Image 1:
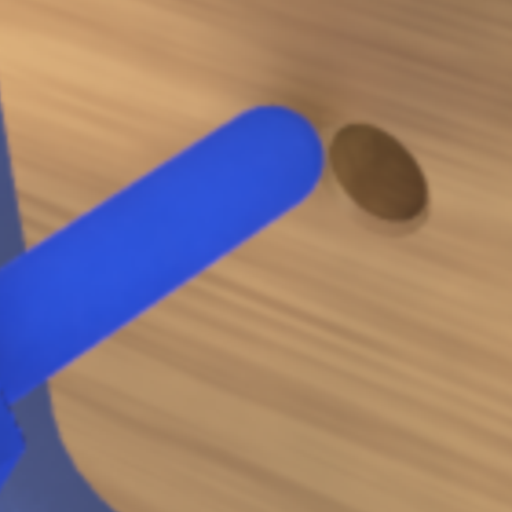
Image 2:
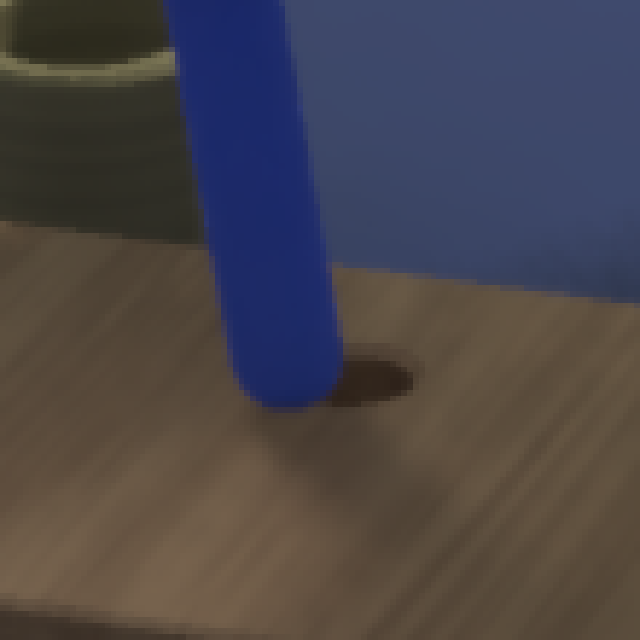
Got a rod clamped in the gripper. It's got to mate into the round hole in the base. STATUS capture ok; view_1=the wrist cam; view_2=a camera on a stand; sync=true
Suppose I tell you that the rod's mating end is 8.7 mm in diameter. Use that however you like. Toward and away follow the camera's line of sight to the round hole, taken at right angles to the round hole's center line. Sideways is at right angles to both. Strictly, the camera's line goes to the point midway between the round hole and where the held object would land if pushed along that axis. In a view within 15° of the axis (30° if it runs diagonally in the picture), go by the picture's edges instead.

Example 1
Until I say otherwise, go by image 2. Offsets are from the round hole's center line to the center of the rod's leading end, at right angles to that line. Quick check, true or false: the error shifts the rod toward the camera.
True
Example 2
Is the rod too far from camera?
No
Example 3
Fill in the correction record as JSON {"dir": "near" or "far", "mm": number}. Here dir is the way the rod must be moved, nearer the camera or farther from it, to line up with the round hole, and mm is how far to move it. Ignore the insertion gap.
{"dir": "far", "mm": 5.0}
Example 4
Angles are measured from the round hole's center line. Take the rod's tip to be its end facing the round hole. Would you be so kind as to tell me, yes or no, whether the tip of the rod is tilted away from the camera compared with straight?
Yes
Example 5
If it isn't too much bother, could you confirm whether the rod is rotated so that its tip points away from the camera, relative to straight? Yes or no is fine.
Yes
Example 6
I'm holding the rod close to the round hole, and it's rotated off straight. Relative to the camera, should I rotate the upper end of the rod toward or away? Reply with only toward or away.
away
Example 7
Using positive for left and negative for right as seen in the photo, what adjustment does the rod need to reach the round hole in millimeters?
-4.5 mm
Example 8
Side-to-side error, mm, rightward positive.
-4.5 mm
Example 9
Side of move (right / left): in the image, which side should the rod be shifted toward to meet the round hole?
Right
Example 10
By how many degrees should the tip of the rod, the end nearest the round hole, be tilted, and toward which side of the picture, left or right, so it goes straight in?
6° to the left
